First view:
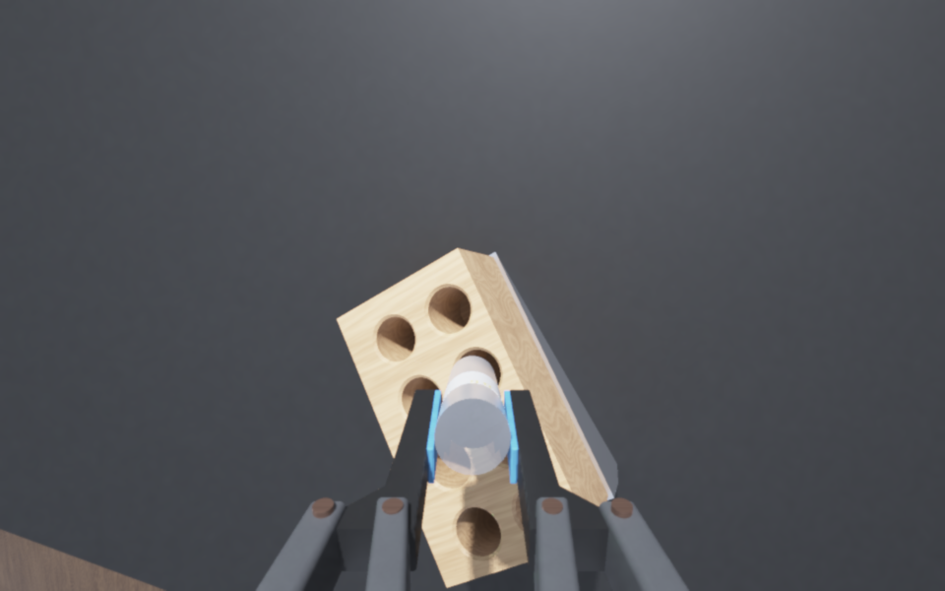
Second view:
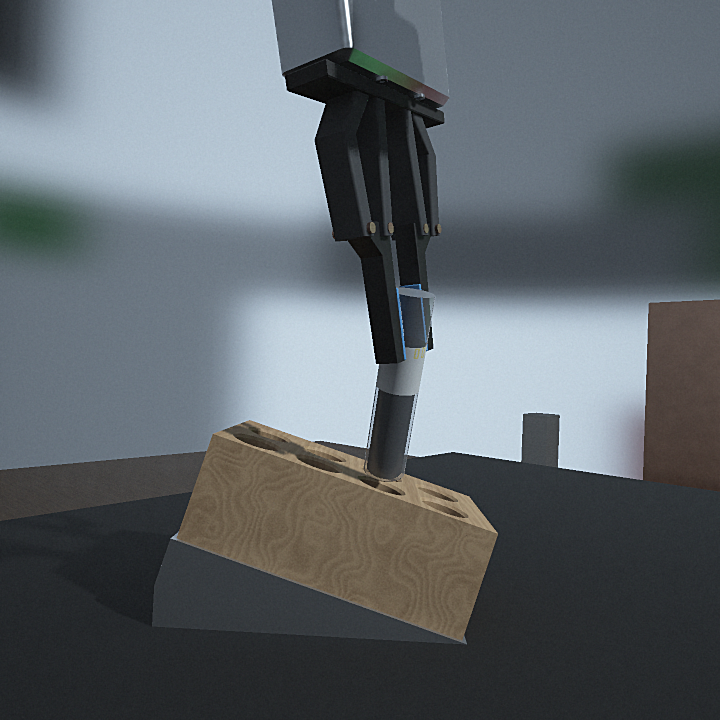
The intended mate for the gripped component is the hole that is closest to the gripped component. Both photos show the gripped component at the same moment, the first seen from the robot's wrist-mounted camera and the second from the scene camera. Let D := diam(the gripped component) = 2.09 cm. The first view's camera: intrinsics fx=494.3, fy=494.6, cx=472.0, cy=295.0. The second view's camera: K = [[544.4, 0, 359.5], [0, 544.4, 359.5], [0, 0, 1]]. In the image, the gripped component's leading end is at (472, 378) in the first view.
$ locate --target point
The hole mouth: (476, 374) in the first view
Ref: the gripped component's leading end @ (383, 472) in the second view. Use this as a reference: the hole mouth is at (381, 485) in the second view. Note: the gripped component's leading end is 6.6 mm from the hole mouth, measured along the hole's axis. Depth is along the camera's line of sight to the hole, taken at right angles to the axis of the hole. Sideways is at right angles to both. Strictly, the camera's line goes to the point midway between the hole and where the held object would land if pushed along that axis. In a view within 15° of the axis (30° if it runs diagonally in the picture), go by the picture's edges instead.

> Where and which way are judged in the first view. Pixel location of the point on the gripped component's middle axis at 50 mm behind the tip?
(472, 402)

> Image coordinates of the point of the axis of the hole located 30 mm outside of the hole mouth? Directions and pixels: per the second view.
(400, 429)

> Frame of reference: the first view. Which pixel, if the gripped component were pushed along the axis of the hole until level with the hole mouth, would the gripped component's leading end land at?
(477, 376)

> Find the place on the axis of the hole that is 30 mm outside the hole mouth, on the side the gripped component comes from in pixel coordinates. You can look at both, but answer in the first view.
(451, 384)

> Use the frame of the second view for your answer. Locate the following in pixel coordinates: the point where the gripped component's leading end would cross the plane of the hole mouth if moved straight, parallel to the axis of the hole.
(379, 484)

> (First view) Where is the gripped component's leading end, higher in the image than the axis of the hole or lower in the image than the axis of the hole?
lower

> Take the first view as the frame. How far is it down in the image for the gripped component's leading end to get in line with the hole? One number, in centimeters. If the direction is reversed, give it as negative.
-0.1

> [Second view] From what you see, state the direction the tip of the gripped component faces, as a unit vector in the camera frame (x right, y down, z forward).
[-0.13, 0.94, 0.30]

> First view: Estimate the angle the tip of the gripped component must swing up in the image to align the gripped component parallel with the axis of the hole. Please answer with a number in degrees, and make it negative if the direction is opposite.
-9

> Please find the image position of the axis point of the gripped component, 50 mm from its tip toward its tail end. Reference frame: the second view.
(398, 380)

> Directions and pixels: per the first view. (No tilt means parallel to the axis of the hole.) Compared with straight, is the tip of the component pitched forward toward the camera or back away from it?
The tip is pitched back away from the camera.

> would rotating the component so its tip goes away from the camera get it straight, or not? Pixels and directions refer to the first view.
no

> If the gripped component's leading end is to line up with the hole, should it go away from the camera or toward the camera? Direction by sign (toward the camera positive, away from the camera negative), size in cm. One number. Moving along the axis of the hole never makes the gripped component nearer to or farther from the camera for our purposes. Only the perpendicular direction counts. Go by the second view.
0.0

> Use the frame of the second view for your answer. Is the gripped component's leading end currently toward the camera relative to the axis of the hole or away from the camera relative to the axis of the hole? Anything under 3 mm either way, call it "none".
none
